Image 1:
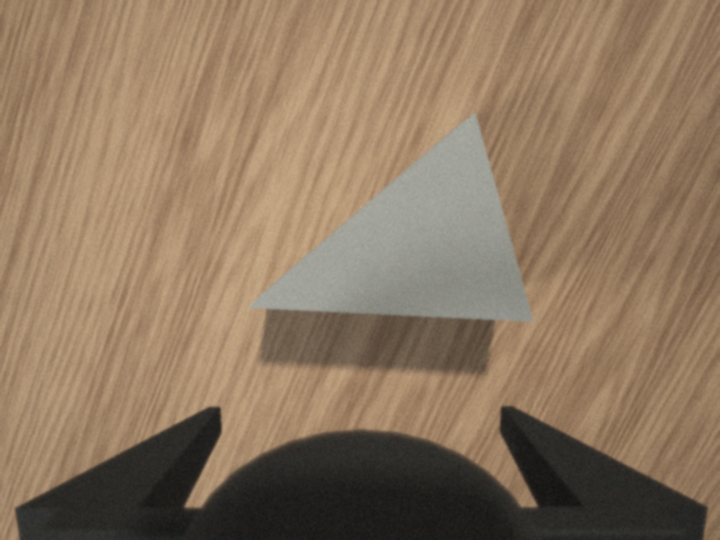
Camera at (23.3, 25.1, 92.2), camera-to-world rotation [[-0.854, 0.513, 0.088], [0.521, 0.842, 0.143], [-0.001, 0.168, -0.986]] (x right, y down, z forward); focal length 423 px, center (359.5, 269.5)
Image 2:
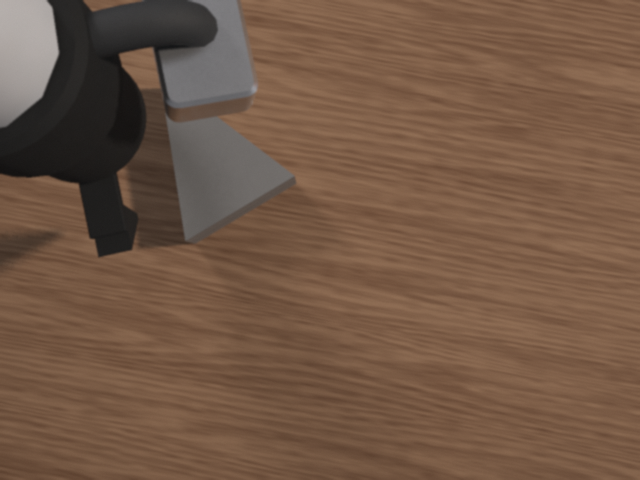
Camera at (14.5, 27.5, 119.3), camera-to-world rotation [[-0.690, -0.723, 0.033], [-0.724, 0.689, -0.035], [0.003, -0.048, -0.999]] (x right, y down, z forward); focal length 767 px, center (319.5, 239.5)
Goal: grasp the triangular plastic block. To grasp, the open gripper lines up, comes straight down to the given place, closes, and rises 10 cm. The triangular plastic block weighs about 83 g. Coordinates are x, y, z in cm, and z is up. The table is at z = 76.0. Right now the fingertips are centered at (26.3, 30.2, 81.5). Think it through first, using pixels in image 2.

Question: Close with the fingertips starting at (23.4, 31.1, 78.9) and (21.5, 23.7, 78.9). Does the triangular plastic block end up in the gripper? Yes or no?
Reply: Open fingertips: (152, 199) and (278, 131)
Their height above the table: 2.9 cm
Way in: clear.
The fingers overlap it by 0.4 cm from their tips.
Width at the pads: 4.8 cm
Once gripped, the pads press on it about 20° from head-on.
Weight: about 83 g
Center of mass: (217, 167), 0.1 cm horizontally from the middle of where it's gripped
The pads can hold that.
Answer: Yes
